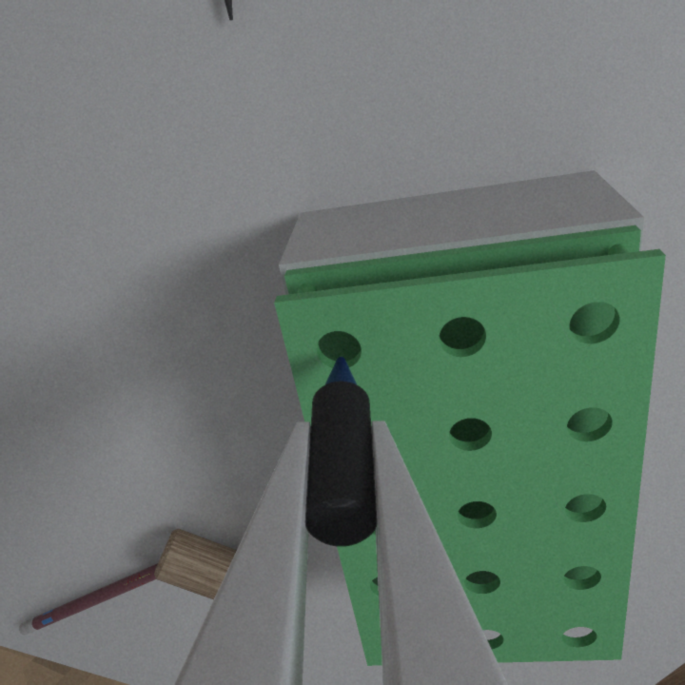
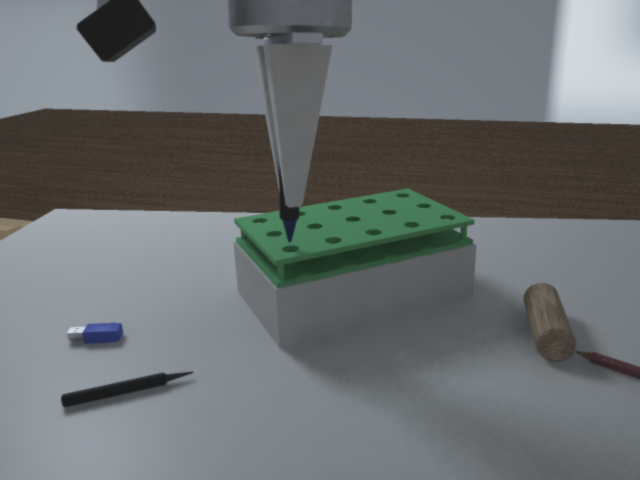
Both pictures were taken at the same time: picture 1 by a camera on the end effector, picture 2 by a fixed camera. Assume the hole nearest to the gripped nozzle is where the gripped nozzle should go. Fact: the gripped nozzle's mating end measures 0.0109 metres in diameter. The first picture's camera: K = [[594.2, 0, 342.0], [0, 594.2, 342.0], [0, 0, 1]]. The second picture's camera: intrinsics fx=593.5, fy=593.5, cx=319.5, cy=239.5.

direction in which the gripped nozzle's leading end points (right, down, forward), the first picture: [0.00, -0.57, 0.82]
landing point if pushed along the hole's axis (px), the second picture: (290, 248)
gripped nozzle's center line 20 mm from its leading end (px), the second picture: (289, 214)
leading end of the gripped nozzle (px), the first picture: (340, 360)
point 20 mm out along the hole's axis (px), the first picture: (332, 393)
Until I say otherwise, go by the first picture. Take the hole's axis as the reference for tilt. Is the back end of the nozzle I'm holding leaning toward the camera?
No.
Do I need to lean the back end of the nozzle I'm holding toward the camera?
Yes.
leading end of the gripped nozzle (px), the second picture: (289, 241)
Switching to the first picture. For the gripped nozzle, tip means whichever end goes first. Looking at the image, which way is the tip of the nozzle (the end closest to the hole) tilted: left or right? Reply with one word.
left
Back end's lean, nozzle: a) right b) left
a
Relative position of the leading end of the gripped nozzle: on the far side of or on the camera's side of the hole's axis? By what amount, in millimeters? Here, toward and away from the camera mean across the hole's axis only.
camera's side, 0.2 mm
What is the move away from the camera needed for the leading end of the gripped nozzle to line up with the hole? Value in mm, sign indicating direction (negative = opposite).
+0.2
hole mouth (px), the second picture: (290, 248)
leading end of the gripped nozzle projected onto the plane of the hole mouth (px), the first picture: (342, 350)
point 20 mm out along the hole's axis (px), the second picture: (289, 221)
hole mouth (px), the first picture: (338, 350)
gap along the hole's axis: 4.8 mm
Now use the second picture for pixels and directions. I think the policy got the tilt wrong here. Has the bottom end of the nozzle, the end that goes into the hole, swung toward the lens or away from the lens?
toward
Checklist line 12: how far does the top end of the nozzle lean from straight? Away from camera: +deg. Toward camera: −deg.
5°
